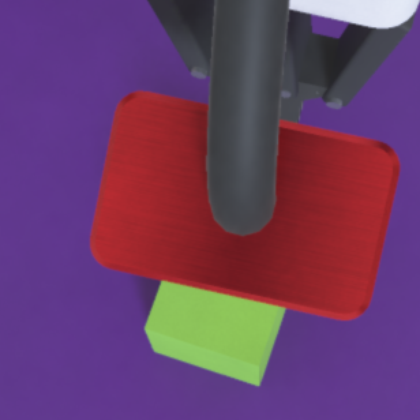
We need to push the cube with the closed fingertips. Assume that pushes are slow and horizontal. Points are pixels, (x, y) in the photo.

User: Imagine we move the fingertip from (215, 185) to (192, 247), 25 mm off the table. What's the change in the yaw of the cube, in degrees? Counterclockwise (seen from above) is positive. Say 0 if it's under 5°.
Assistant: 14
